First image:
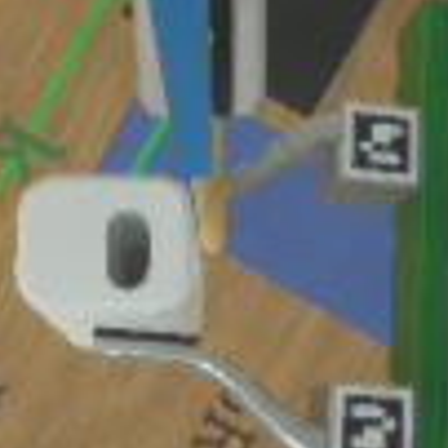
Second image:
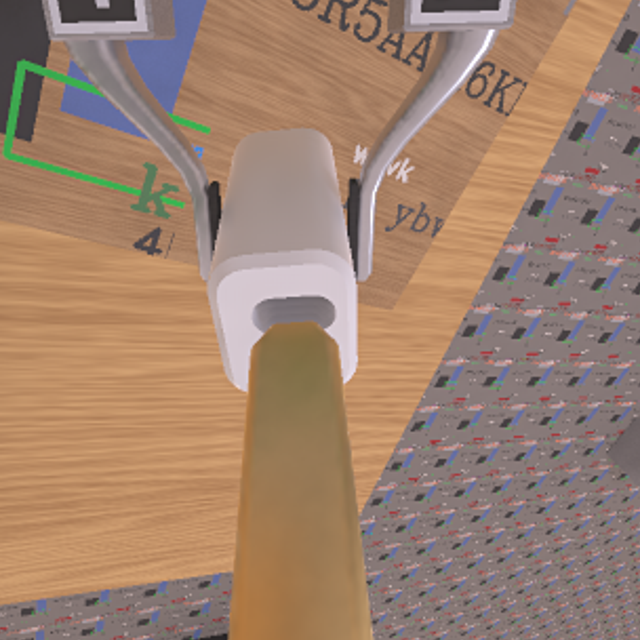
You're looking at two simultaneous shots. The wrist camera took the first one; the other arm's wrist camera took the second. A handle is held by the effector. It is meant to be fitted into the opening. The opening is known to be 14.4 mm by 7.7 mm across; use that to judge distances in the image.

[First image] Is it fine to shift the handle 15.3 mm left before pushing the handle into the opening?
Yes. It's already straight, so go ahead.
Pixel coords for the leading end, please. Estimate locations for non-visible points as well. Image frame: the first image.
[212, 226]
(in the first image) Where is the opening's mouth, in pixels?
[127, 249]
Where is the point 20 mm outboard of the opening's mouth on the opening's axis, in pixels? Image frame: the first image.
[116, 225]
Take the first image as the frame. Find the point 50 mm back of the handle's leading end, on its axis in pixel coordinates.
[204, 130]
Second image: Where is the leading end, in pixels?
[294, 329]
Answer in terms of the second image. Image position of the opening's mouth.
[293, 315]
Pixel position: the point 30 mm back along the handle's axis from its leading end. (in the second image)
[298, 571]
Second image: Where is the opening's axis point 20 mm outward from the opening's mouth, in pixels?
[295, 400]
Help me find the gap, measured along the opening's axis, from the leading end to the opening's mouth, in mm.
23.3 mm
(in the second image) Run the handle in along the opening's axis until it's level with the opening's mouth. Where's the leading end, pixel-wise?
[292, 234]
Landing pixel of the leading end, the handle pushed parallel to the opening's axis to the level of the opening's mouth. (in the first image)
[214, 255]
